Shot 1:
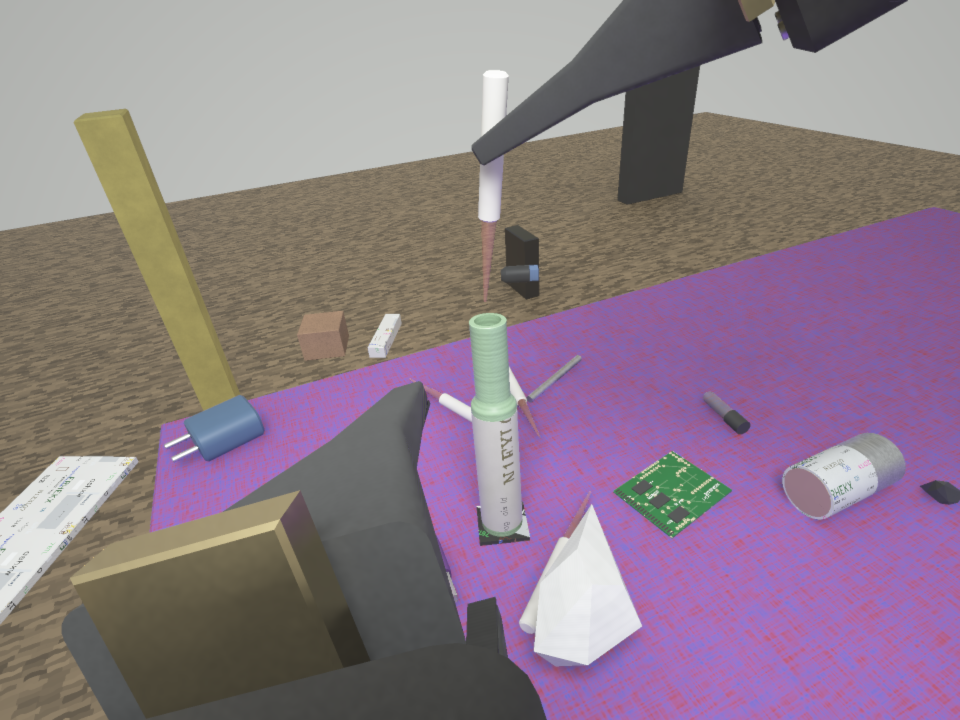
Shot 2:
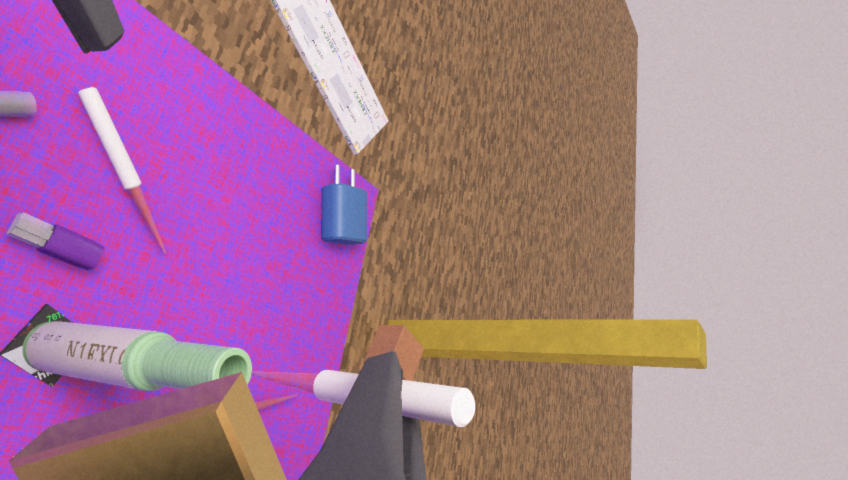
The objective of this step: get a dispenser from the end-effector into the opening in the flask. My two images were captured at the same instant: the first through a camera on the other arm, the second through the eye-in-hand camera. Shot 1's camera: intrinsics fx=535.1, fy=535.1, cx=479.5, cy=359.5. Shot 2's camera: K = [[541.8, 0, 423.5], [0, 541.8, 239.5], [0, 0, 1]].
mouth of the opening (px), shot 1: (487, 320)
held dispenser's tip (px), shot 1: (485, 301)
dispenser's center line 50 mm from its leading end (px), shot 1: (489, 202)
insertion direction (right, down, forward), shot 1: [0.07, 0.88, 0.47]
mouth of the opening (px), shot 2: (233, 372)
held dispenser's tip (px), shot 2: (252, 373)
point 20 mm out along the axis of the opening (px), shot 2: (271, 378)
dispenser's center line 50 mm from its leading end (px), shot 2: (338, 387)
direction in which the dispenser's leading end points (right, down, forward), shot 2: [-0.75, 0.07, 0.66]
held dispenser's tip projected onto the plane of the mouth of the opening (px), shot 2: (233, 370)
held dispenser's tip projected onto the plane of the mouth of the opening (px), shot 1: (486, 320)
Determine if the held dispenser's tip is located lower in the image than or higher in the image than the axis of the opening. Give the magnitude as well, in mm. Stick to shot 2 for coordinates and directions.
higher, 0.9 mm
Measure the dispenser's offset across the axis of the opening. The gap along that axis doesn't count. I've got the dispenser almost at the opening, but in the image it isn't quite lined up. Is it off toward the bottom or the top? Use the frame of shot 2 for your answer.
top
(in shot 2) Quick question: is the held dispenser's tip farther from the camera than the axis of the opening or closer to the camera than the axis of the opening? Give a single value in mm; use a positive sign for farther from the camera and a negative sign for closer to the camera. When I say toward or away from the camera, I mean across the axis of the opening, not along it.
-0.3
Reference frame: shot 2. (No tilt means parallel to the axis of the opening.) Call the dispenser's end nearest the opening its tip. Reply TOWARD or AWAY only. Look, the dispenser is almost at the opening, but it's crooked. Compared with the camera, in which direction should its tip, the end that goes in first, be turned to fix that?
TOWARD
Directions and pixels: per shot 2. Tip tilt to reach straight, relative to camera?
12° toward the camera.
